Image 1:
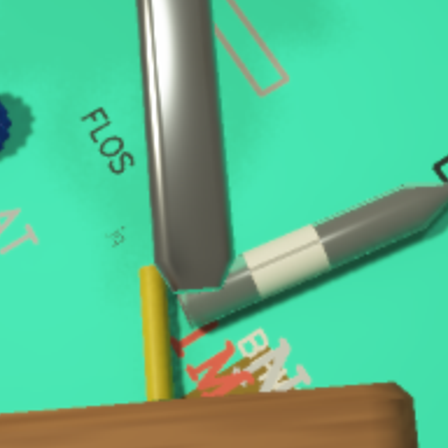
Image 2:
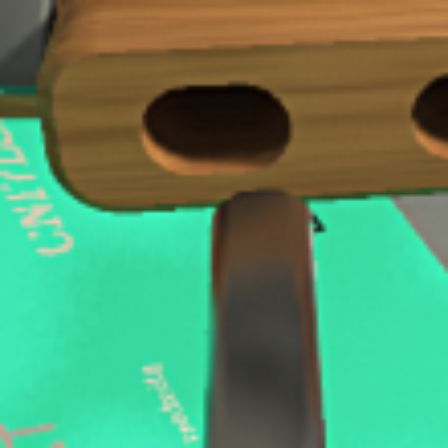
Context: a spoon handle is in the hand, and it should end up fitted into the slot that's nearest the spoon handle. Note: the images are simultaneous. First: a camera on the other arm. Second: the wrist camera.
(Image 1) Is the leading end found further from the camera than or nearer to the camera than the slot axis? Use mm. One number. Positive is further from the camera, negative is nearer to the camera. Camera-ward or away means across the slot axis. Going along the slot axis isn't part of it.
1.9
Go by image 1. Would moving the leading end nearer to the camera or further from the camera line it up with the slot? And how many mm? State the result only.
nearer, 1.9 mm
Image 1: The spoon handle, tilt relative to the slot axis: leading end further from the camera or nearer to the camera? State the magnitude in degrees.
nearer, 1°
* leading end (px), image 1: [197, 290]
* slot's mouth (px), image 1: [247, 394]
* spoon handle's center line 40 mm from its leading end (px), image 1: [175, 15]
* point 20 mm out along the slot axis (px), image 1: [236, 240]
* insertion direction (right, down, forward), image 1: [0.08, 0.97, -0.24]
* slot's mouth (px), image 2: [216, 129]
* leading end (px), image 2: [261, 201]
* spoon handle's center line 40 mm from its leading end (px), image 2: [264, 408]
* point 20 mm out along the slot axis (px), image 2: [209, 207]
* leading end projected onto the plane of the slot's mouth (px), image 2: [263, 148]
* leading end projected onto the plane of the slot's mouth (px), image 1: [203, 397]
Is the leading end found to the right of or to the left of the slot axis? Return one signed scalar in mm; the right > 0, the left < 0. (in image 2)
5.6
